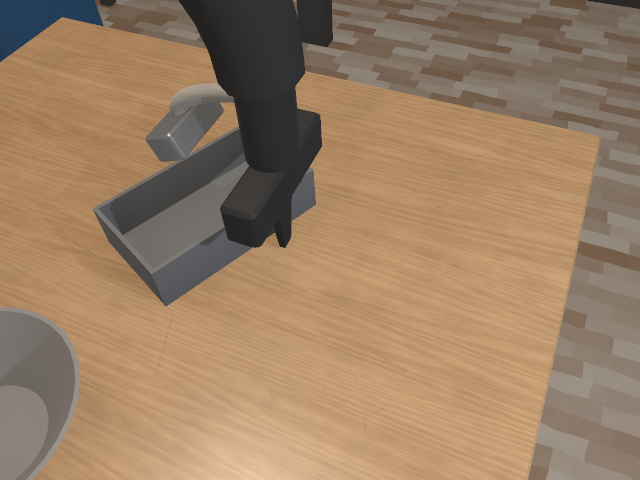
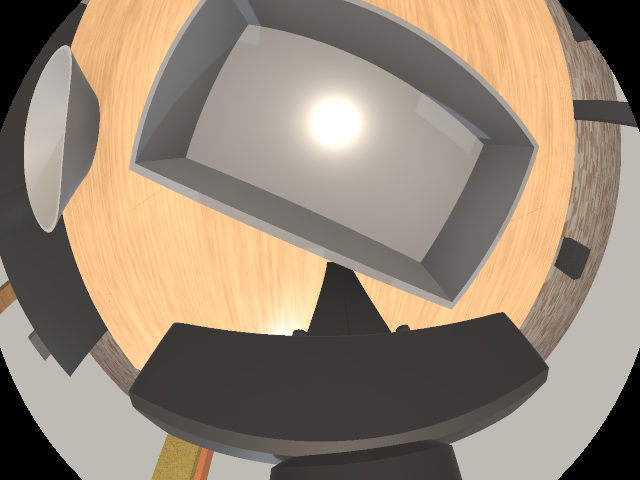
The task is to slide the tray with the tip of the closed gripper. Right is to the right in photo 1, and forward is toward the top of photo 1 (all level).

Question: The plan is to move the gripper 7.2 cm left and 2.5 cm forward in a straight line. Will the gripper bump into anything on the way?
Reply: Yes.
